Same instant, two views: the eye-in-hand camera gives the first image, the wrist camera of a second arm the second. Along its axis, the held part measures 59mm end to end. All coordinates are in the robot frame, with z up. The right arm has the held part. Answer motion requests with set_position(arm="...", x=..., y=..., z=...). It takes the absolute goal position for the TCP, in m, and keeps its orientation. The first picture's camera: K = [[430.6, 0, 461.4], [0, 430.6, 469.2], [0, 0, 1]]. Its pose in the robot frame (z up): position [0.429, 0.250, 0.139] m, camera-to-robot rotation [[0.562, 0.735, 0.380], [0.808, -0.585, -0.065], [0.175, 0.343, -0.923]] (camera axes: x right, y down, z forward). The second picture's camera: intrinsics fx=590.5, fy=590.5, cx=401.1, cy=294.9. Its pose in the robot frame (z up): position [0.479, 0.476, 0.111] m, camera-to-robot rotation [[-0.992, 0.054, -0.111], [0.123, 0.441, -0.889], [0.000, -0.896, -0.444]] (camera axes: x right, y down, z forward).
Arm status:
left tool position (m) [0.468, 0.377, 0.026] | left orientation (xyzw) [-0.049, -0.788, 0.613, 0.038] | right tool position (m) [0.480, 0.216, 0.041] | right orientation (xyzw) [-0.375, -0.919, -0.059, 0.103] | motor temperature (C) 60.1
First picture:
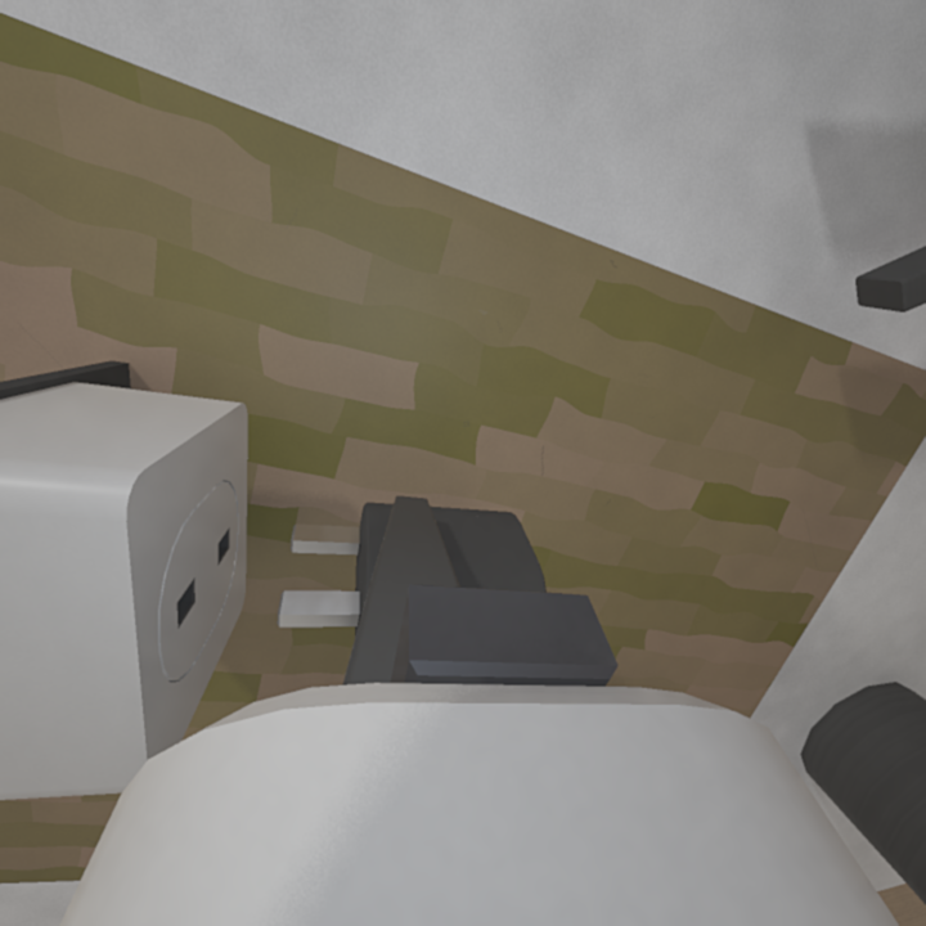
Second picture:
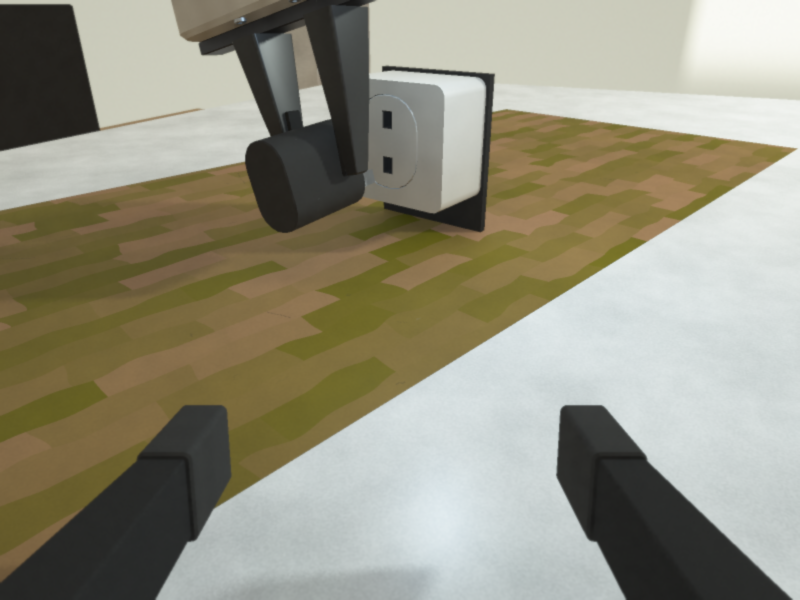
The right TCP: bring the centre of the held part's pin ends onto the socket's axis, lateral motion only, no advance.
set_position(arm="right", x=0.480, y=0.216, z=0.043)
